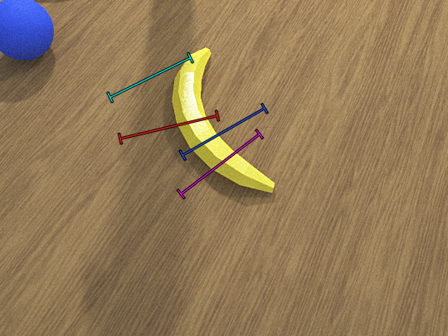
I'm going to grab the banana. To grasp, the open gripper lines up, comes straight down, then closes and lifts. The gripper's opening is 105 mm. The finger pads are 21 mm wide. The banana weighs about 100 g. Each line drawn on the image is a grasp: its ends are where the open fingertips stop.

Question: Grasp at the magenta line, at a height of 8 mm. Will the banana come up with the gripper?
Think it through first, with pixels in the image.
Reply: Open fingertips: (181, 194) and (259, 134)
Way in: clear.
The fingers overlap it by 19 mm from their tips.
Width at the pads: 31 mm
Once gripped, the pads press on it head-on.
Weight: about 100 g
Center of mass: (202, 117), 56 mm horizontally from the middle of where it's gripped
The pads can hold that.
Answer: Yes.
